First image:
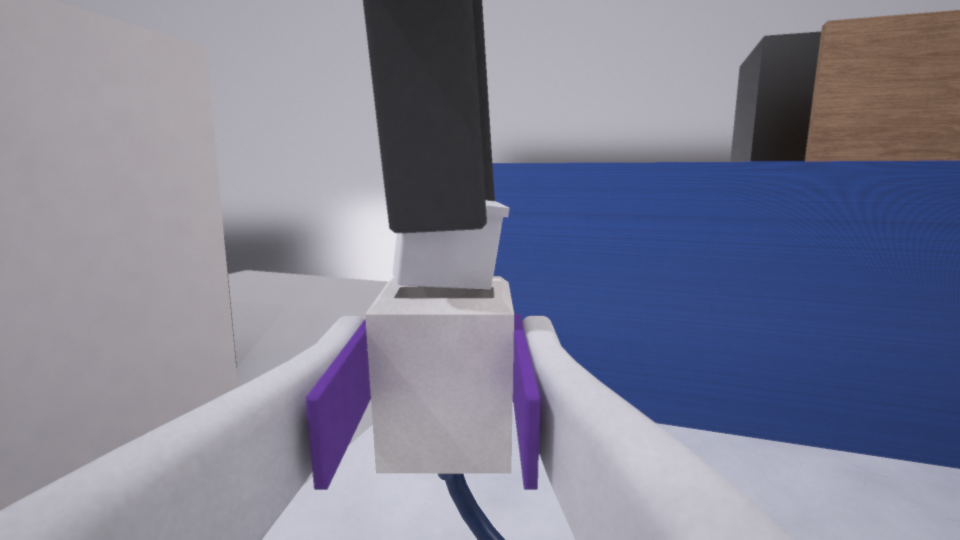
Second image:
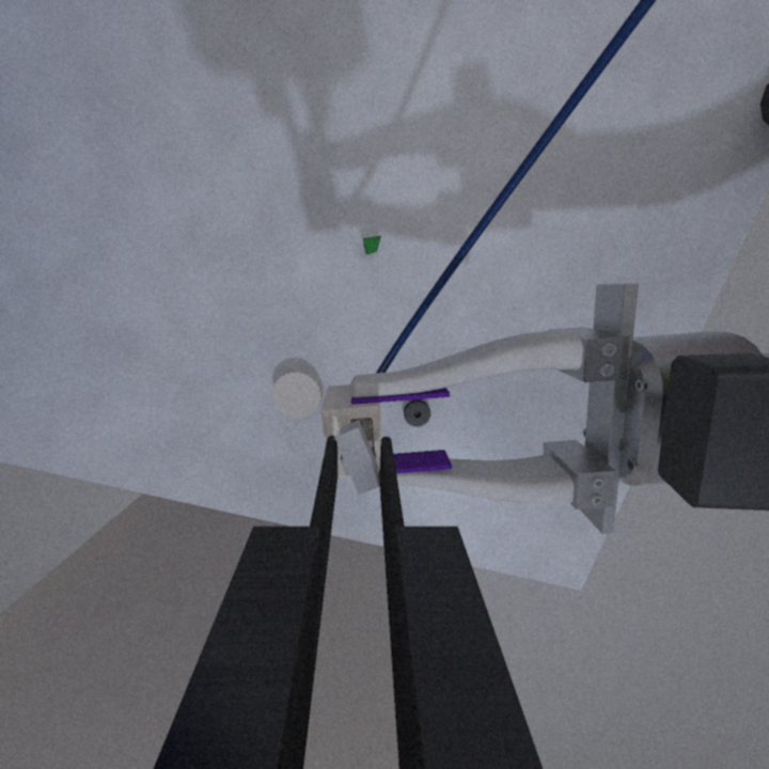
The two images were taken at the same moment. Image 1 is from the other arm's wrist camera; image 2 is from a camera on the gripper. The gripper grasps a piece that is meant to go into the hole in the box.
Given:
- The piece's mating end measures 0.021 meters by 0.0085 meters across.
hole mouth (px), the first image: [445, 292]
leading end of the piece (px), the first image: [441, 282]
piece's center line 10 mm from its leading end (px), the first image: [447, 238]
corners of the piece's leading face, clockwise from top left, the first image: [391, 273], [480, 279], [491, 291], [396, 285]
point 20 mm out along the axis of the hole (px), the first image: [443, 200]
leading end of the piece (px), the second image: [359, 447]
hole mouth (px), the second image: [363, 443]
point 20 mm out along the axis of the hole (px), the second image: [364, 465]
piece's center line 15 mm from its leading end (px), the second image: [358, 458]
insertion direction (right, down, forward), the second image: [-0.07, -0.25, 0.97]
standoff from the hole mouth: 1.8 mm
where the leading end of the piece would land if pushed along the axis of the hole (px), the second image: [359, 445]
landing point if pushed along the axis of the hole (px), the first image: [441, 290]
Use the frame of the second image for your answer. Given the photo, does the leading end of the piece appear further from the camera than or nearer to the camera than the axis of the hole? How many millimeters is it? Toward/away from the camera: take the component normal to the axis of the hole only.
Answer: further, 1.1 mm
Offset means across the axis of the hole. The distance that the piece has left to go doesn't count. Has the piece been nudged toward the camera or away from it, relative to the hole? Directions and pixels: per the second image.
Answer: Away from it
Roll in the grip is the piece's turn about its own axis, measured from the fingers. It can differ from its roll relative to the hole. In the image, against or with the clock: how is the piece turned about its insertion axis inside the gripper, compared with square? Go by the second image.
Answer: against the clock
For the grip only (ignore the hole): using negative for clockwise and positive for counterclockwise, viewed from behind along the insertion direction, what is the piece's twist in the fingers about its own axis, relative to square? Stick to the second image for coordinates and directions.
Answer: 23°
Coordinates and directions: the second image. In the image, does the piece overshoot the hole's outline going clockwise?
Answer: No.
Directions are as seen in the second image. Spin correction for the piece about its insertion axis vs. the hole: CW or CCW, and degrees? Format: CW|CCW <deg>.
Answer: CW 17
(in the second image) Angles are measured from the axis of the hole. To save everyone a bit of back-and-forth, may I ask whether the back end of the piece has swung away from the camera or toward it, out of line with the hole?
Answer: Toward
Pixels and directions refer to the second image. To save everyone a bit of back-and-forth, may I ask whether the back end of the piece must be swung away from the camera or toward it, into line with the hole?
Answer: Away
